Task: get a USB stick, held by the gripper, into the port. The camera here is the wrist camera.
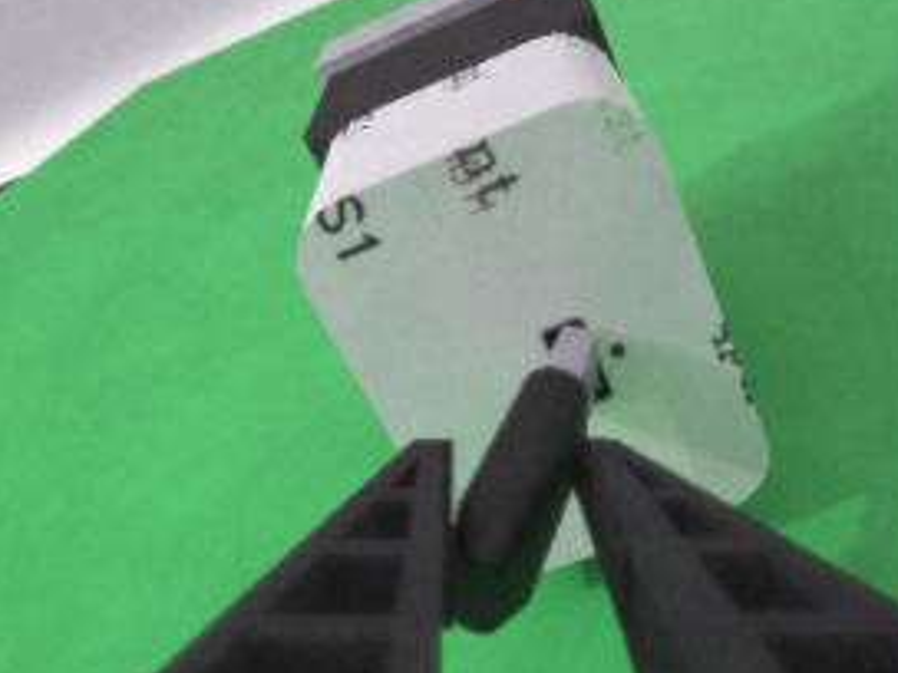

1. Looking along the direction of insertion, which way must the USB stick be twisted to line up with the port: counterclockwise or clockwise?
counterclockwise
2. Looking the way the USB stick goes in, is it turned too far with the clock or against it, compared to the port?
With it
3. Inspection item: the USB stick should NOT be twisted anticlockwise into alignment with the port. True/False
False
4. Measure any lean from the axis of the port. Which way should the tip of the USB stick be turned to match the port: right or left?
Left
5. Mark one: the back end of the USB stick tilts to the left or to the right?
left
